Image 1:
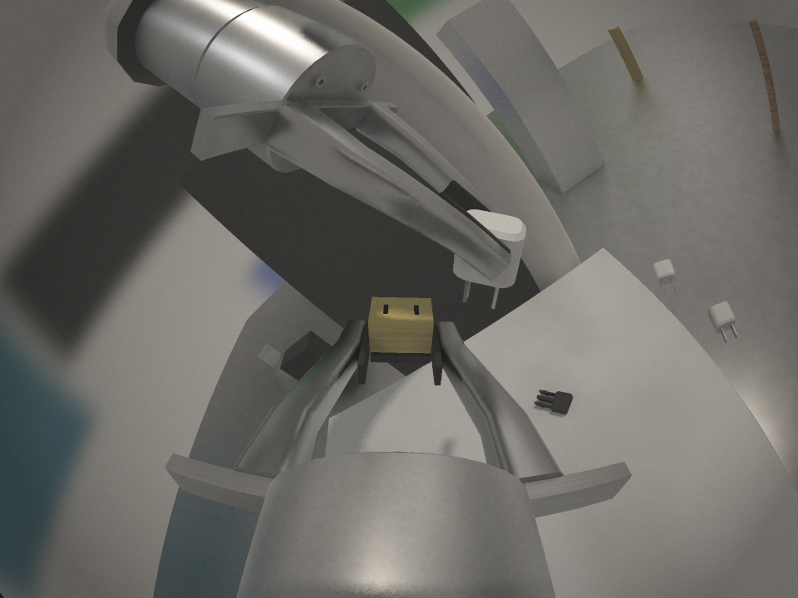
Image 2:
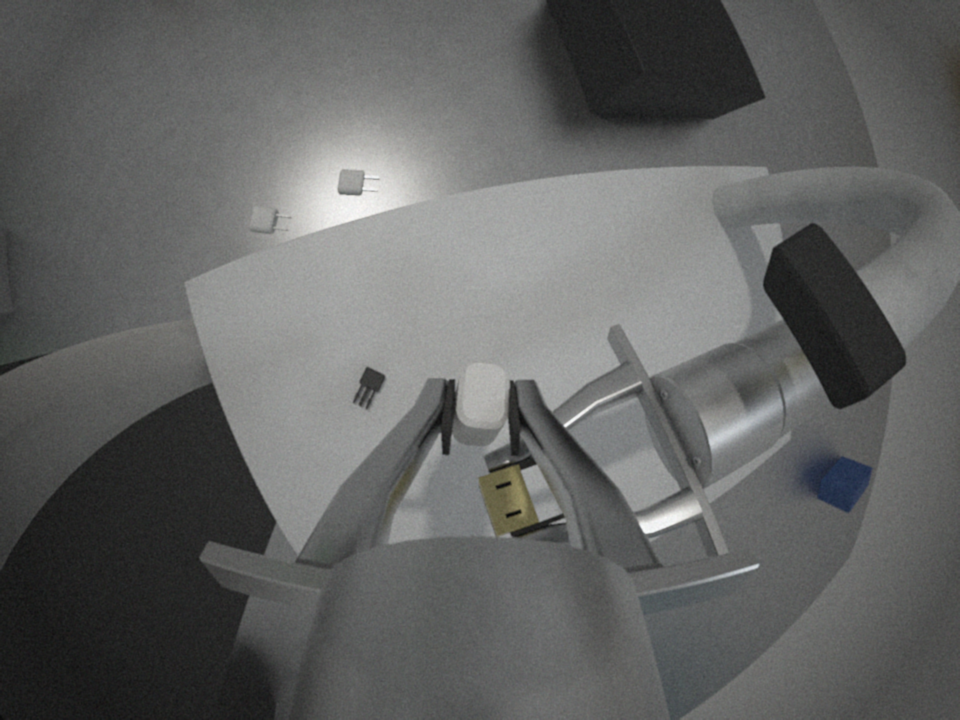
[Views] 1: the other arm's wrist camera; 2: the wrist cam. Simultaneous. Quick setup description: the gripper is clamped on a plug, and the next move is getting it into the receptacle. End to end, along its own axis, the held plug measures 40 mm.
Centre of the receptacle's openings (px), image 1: [401, 309]
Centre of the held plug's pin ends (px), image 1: [479, 301]
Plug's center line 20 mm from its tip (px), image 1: [486, 264]
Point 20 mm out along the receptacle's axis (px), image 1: [402, 266]
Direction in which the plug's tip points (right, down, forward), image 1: [0.02, 0.75, 0.66]
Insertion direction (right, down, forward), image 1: [-0.02, 0.84, 0.54]
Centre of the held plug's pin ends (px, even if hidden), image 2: [470, 428]
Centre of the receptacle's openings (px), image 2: [508, 499]
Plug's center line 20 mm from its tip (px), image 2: [476, 412]
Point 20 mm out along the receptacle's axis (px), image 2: [512, 491]
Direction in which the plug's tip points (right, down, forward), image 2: [-0.17, 0.50, 0.85]
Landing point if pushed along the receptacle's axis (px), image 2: [470, 429]
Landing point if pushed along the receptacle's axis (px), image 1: [479, 302]
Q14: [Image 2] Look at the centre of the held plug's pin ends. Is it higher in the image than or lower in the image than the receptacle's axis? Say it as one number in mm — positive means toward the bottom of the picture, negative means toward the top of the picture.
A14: -30.7
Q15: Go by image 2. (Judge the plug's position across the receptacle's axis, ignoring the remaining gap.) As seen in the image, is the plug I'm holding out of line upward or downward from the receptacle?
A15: upward
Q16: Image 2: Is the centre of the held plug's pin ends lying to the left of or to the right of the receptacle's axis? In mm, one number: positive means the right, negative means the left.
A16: -16.2
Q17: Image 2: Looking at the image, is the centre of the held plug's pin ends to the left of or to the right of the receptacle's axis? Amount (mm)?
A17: 16.2 mm left
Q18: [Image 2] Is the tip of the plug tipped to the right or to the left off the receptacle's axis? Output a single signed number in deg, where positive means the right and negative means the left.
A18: -9
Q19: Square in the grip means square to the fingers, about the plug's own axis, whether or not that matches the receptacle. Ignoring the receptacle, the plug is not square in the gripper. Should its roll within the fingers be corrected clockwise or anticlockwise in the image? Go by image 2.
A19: Anticlockwise
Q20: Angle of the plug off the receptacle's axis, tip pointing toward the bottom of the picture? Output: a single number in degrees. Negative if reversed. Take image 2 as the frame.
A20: 0
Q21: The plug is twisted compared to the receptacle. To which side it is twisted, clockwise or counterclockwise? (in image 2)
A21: Clockwise
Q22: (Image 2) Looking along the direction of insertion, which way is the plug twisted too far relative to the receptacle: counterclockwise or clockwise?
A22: clockwise
